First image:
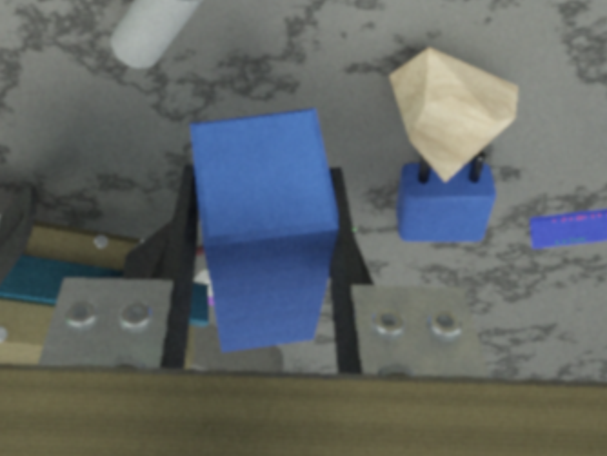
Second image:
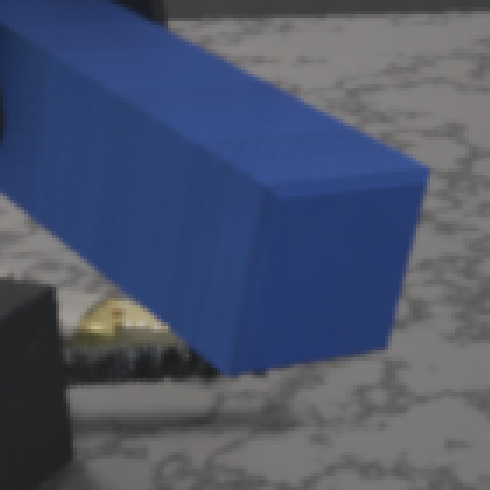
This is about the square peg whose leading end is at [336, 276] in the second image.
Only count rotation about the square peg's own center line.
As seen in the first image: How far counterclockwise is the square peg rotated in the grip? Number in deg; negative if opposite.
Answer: 9
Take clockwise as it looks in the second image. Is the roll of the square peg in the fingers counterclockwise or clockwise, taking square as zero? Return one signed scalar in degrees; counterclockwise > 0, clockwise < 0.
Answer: -9
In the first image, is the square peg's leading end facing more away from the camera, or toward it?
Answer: Away
